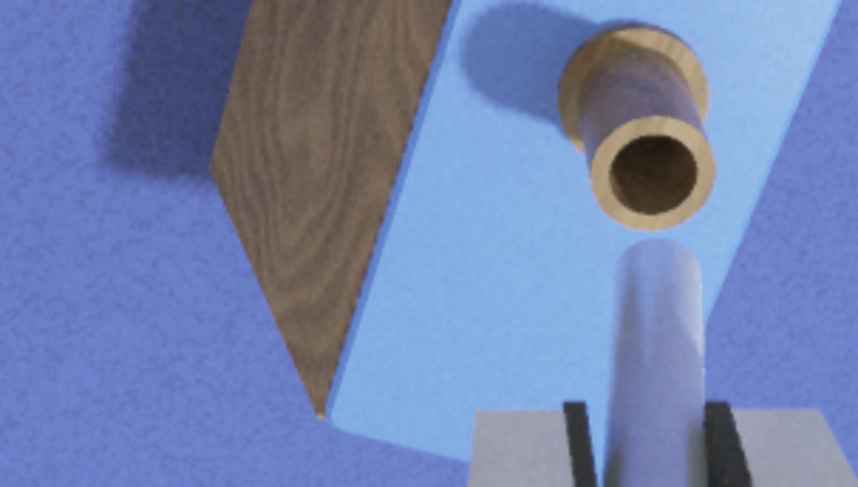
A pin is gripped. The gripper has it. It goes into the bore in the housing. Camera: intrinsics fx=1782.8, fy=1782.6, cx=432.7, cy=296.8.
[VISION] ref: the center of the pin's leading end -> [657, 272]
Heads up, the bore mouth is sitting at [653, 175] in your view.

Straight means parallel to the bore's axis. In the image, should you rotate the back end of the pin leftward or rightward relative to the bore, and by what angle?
Rightward, 7°
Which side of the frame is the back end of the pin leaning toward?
Left
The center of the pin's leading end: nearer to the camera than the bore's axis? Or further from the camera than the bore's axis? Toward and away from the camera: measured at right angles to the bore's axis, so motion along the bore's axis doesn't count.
Further
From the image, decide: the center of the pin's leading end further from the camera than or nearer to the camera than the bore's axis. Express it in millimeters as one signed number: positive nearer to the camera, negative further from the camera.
-2
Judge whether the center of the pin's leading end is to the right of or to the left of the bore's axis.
Left
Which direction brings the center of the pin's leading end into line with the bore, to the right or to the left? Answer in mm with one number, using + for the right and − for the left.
2
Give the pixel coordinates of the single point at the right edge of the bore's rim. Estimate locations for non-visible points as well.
[696, 163]
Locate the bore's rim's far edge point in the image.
[662, 213]
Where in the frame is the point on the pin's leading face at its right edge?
[691, 265]
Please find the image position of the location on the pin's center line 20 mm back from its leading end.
[655, 385]
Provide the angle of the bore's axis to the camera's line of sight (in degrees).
25 degrees
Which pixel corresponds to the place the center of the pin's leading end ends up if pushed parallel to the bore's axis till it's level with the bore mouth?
[639, 196]
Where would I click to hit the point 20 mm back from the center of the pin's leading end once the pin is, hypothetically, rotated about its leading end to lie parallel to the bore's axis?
[684, 383]
